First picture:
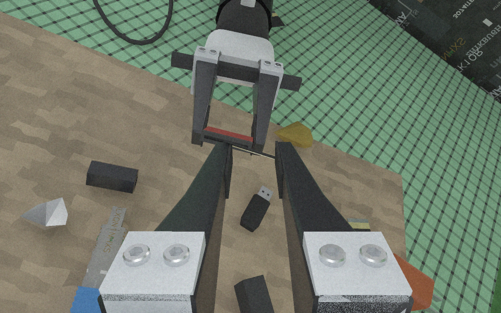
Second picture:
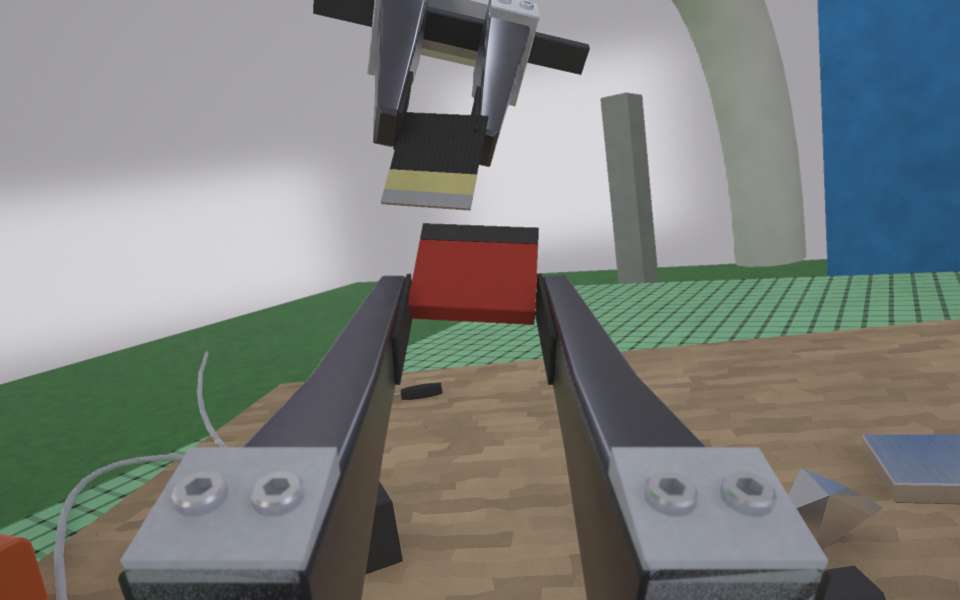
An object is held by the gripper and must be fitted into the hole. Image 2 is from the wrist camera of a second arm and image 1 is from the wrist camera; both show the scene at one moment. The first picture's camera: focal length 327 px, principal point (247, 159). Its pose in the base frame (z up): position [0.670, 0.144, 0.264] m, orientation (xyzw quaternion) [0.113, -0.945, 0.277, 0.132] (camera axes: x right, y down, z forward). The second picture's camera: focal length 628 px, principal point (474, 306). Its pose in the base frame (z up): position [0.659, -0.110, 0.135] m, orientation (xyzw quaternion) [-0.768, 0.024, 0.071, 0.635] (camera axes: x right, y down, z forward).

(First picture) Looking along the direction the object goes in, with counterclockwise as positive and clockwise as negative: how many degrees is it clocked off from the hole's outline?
-3°
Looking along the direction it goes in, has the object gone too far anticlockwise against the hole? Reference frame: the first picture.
No
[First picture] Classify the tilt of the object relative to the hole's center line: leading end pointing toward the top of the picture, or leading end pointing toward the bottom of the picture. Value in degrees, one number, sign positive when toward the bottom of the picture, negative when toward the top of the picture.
13
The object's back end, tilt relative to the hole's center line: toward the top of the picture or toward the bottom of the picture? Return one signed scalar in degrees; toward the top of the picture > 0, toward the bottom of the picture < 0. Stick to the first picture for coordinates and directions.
13
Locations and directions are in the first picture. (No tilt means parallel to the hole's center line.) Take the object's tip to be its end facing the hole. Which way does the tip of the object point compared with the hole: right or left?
Right
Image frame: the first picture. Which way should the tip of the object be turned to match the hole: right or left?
Left
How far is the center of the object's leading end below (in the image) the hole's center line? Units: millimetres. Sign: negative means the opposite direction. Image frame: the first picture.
3.8
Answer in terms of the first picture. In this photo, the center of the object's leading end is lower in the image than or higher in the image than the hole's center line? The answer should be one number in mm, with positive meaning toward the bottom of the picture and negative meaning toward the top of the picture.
3.8
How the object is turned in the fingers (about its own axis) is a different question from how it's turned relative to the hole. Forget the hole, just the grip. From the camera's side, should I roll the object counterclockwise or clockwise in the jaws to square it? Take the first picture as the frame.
counterclockwise
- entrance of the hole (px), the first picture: (226, 142)
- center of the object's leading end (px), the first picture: (252, 151)
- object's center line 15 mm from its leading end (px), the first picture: (251, 150)
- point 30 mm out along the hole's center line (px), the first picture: (219, 151)
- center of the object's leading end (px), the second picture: (425, 206)
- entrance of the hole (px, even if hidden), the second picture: (481, 232)
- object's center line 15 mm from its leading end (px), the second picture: (436, 157)
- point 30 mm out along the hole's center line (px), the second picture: (491, 148)
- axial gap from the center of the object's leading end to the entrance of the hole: 8.2 mm
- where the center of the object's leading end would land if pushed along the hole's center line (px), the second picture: (420, 231)
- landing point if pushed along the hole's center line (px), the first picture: (253, 149)
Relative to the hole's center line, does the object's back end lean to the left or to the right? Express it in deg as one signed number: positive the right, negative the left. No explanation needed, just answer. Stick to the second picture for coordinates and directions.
3
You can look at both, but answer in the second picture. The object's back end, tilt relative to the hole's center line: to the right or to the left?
right
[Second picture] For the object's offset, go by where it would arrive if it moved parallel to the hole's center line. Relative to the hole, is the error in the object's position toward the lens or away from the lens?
Away from the lens
